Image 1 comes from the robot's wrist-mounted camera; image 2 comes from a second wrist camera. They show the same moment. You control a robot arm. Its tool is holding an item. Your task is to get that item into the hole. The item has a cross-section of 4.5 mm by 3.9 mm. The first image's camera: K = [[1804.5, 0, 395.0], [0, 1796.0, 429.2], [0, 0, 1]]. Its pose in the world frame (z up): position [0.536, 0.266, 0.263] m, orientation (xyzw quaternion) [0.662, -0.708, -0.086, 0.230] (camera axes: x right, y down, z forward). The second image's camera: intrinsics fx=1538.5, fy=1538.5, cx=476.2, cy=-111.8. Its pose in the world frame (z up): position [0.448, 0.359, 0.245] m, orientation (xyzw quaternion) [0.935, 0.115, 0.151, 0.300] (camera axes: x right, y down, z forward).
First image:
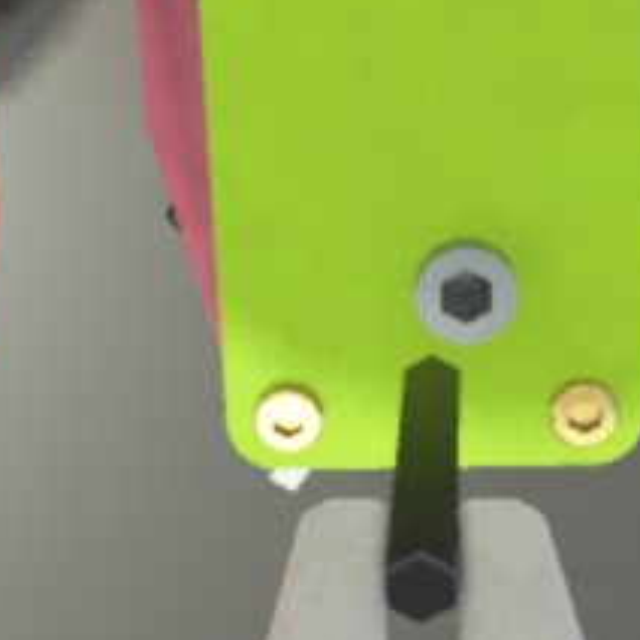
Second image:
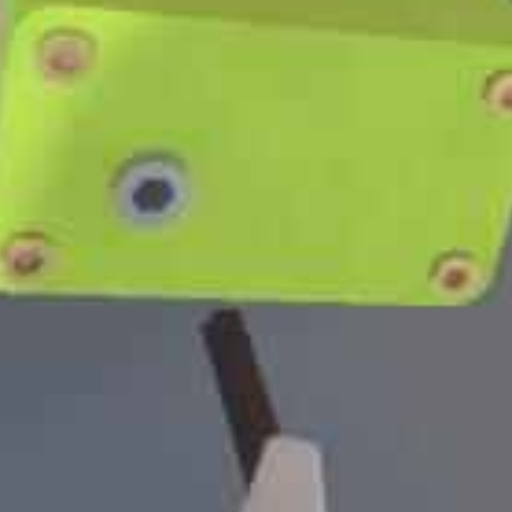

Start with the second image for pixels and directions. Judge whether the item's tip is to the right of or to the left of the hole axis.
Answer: right
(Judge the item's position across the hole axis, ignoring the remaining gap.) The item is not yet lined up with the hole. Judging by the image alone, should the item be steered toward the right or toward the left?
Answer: Toward the left
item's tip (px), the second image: (222, 325)
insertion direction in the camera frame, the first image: [0.00, -0.44, 0.90]
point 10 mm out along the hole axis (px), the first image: (470, 344)
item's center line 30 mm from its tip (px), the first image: (421, 580)
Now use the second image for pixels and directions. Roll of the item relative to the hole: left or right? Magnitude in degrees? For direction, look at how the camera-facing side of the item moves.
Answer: right, 1.1 deg
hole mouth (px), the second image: (153, 195)
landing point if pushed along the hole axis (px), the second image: (192, 172)
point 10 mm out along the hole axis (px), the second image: (162, 252)
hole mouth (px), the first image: (466, 297)
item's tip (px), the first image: (432, 382)
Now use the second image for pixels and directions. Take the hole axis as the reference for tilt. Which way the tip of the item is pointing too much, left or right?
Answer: It points too much to the left.
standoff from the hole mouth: 25.4 mm
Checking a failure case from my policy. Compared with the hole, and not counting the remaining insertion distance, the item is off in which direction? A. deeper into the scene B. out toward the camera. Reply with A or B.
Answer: B
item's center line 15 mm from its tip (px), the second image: (256, 433)
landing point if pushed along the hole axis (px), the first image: (426, 255)
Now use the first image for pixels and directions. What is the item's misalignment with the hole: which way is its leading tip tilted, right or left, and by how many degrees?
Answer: Right, 2.0 degrees
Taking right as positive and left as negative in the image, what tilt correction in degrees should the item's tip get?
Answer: -2.0°
